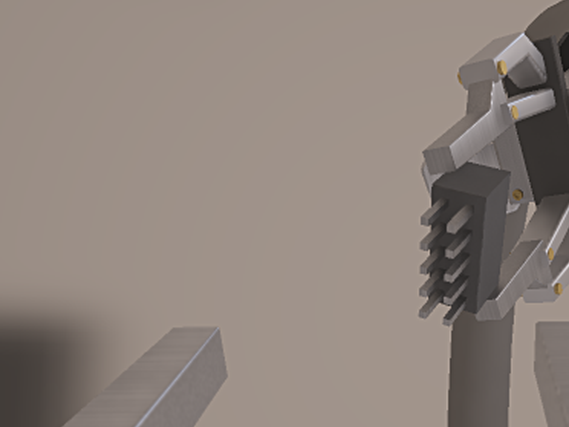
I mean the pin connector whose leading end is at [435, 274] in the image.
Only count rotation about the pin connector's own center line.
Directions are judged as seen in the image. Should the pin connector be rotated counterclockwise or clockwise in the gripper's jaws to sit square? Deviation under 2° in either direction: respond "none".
Counterclockwise

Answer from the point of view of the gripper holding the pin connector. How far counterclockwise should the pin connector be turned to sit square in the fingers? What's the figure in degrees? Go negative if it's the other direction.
-22

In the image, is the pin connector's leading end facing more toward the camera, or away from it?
Toward
